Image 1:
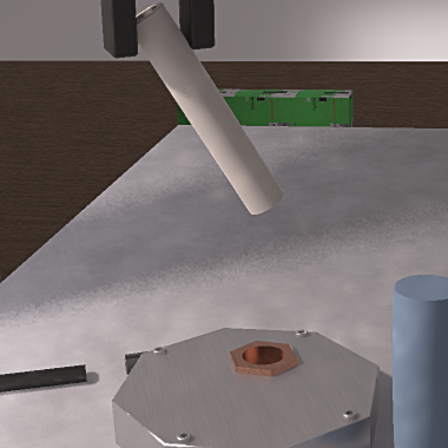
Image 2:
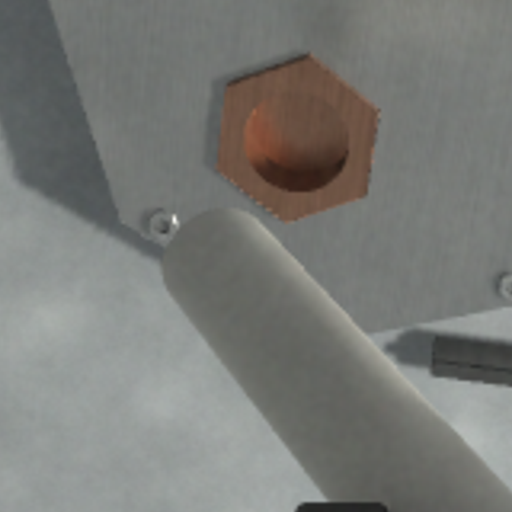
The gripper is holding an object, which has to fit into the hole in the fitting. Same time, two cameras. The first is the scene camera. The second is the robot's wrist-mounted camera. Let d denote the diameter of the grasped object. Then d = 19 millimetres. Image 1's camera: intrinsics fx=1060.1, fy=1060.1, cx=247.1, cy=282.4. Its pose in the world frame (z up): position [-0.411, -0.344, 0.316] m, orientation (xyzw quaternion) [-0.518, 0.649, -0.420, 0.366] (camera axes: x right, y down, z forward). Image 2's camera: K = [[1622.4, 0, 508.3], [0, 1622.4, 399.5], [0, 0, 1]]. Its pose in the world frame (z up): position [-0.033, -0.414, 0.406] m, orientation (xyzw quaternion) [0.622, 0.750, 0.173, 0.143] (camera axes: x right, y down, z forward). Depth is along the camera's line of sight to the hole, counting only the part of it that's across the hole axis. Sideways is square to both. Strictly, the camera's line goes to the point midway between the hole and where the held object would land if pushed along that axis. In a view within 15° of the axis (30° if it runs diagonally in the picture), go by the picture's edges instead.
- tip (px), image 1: (266, 202)
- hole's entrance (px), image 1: (263, 355)
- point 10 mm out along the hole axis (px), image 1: (262, 337)
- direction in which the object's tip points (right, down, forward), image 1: [0.52, 0.76, 0.40]
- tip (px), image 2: (218, 261)
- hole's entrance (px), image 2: (296, 142)
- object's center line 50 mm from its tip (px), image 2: (341, 407)
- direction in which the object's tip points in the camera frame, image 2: [-0.48, -0.47, 0.74]
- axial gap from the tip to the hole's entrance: 84 mm
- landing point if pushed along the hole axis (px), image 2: (282, 117)
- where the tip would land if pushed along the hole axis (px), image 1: (272, 358)
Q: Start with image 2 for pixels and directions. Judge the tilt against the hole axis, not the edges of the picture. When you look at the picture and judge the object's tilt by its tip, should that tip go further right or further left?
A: The tip should go further right.
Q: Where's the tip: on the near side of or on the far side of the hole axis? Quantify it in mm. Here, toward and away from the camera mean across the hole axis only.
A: near side, 4 mm
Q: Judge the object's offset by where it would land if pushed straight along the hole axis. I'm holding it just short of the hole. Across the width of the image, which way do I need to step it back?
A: To the right.
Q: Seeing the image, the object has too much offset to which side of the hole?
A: The left
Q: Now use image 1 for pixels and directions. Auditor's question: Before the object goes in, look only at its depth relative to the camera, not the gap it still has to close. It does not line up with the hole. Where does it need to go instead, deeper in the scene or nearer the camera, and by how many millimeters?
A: Deeper in the scene, 4 mm
